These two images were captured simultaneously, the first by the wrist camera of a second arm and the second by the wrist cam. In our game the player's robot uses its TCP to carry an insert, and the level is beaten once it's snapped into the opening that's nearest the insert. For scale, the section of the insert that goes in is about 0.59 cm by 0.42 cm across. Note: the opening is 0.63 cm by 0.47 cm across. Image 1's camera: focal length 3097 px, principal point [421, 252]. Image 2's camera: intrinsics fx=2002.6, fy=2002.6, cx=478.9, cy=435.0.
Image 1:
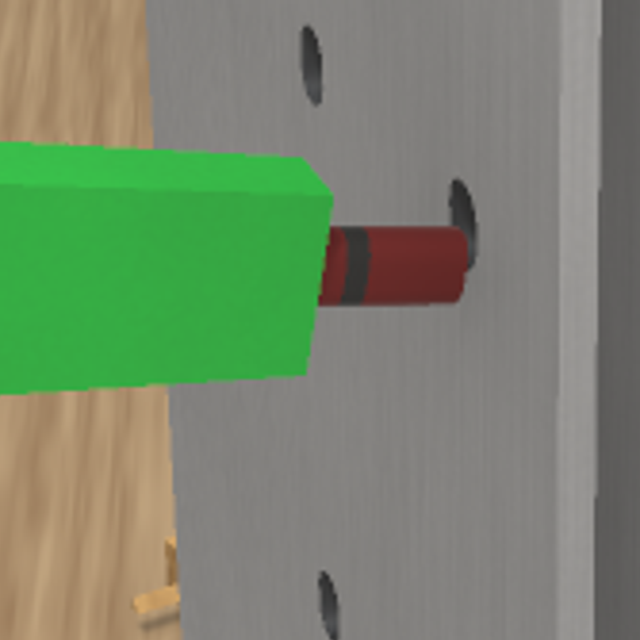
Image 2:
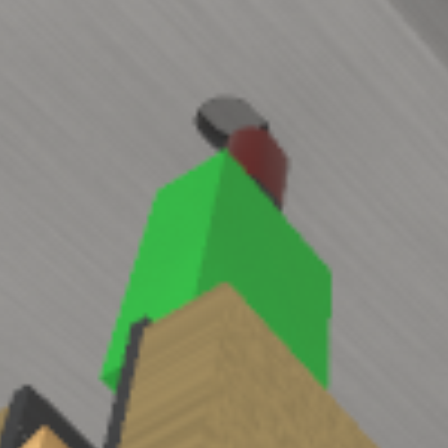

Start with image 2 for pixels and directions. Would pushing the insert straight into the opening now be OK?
No. Swing the insert's tail end 7° right and 8° away from the camera, pivoting on its leading end. Shift the insert 0.0019 m left and 0.0024 m toward the camera. Then slide it straight in.
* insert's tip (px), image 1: [455, 265]
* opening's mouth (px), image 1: [462, 224]
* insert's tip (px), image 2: [258, 153]
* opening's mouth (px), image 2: [232, 127]
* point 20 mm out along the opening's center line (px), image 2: [242, 293]
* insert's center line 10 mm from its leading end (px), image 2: [247, 220]
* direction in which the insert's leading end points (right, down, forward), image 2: [0.00, -0.64, 0.77]
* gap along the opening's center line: 0.0006 m
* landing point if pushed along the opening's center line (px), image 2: [257, 148]
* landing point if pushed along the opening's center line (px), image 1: [464, 264]
